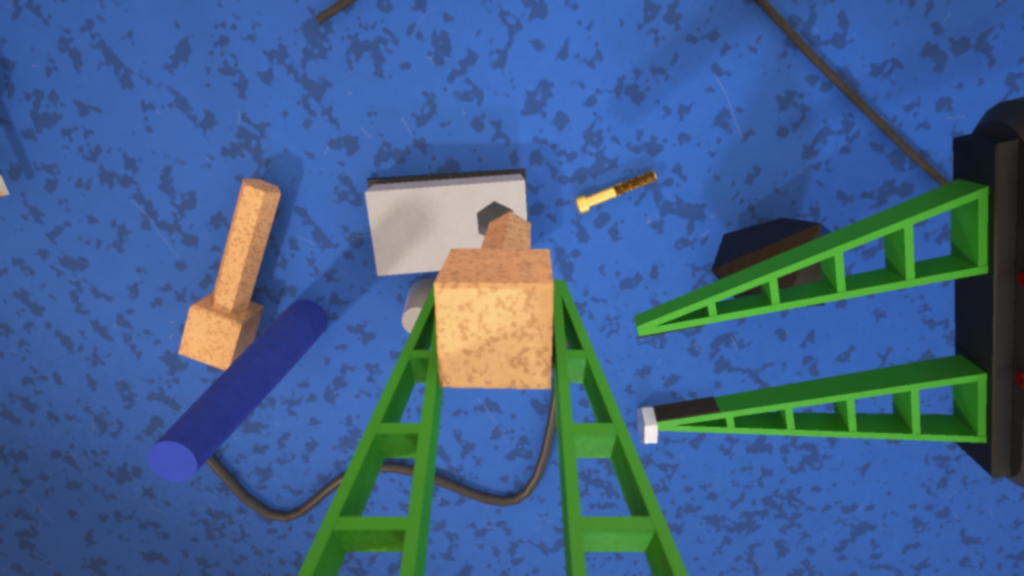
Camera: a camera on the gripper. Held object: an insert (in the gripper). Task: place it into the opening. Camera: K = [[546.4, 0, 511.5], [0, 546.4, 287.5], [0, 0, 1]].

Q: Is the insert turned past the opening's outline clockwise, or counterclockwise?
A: clockwise
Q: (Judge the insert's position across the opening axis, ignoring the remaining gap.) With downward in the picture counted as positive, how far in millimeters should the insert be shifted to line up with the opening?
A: +5 mm
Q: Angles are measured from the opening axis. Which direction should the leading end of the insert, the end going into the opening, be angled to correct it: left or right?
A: left
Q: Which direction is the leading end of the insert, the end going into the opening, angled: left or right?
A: right
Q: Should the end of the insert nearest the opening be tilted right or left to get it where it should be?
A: left
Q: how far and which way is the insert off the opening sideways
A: 3 mm right
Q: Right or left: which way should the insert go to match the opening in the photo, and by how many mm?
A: Left, 3 mm
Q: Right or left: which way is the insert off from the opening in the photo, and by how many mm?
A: Right, 3 mm
